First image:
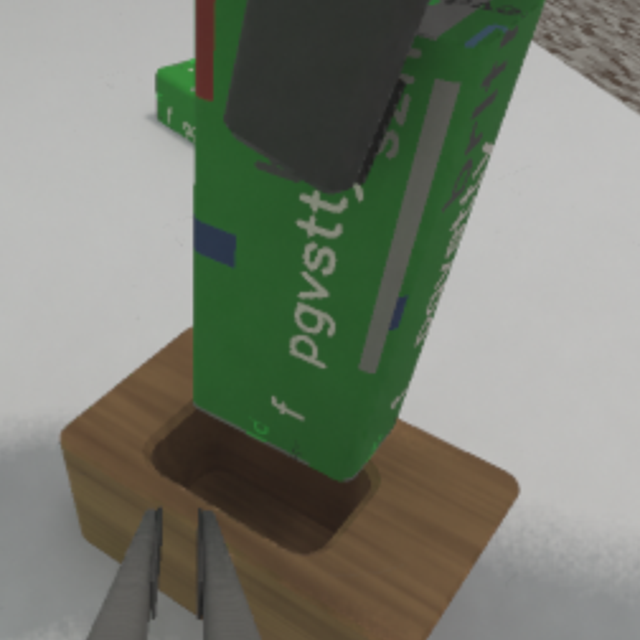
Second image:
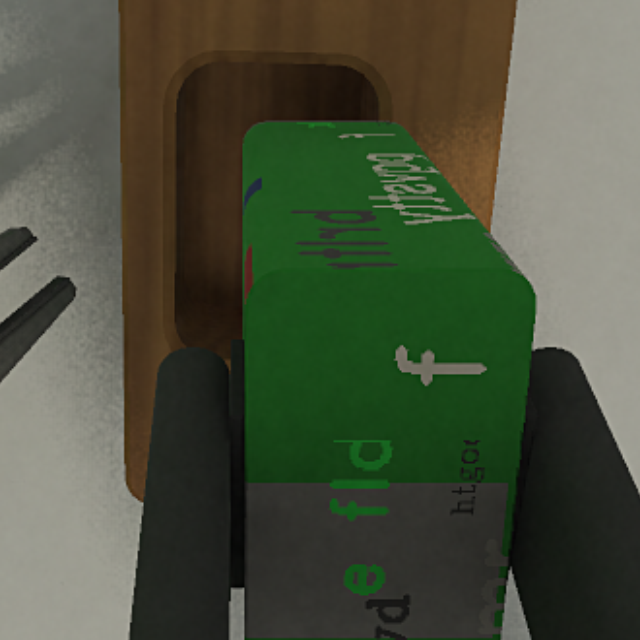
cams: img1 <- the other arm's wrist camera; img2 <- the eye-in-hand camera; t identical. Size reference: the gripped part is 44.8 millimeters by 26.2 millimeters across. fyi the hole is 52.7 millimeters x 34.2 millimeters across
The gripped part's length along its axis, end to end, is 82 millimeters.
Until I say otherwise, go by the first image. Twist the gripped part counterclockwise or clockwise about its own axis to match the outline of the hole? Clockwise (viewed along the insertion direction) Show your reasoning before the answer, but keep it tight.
Across its tip, its midline runs from (217, 375) to (375, 452)
Matched to the hole, that would run from (218, 374) to (373, 454)
So it's rolled about 2° counterclockwise
=> clockwise
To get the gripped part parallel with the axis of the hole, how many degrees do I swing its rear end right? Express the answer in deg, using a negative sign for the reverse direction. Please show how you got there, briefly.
Tip at (292, 412)
50 mm back along its center line: (328, 206)
If it were straight, that would be at (327, 207)
The difference has a component of 0.7 px right
At about 5.58 px/mm, that's 0.7 / 5.58 = 0.1 mm
Its rear end leans asin(0.1 / 50) = 0° that way
=> 0
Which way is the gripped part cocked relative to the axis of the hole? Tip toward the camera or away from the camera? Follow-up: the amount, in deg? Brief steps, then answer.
Tip at (292, 412)
50 mm back along its center line: (328, 206)
If it were straight, that would be at (327, 207)
The difference has a component of 1.0 px away from the camera
At about 2.89 px/mm, that's 1.0 / 2.89 = 0.3 mm
Its rear end leans asin(0.3 / 50) = 0° that way
=> 0°
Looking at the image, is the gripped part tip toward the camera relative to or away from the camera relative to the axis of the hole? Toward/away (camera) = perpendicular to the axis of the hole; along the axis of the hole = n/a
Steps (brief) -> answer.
The first image: tip at (292, 412), hole at (259, 463)
The second image: tip at (323, 261), hole at (273, 222)
Let g be the gap along the axis, d the offset away from the first image's camera, and s the offset to the right in the first image
s ≈ 6.2 mm
In the first image it looks 13.2 mm out along the axis: 0.67 g + 0.74 d - 0.02 s = 13.2
In the second image it looks 7.5 mm across the axis (right is positive): 0.94 d + 0.35 s = 7.5
Solving: g = 13.6 mm, d = 5.7 mm
=> away
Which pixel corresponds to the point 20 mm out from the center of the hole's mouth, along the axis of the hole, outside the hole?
(267, 405)
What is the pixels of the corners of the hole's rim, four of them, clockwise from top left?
(138, 455), (217, 384), (383, 471), (311, 559)
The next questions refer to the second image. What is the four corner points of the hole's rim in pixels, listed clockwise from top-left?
(175, 61), (384, 67), (361, 367), (173, 362)
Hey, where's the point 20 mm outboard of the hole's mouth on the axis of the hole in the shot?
(276, 253)
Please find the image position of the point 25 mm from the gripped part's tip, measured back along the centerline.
(335, 309)
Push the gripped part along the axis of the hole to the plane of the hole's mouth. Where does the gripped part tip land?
(318, 239)
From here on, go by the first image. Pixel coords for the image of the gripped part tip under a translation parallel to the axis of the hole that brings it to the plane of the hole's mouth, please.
(286, 450)
